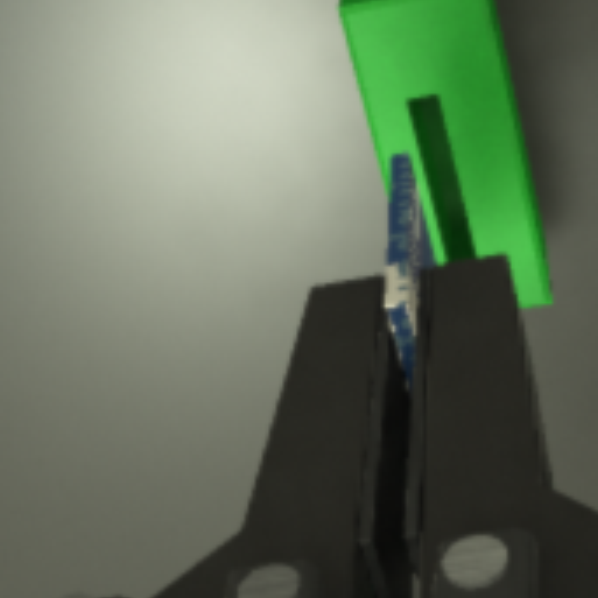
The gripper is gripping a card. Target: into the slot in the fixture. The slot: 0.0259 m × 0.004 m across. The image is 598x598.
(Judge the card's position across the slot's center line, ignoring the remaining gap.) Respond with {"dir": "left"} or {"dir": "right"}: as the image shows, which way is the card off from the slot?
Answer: {"dir": "left"}
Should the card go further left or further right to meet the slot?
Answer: right
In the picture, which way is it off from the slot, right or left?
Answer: left
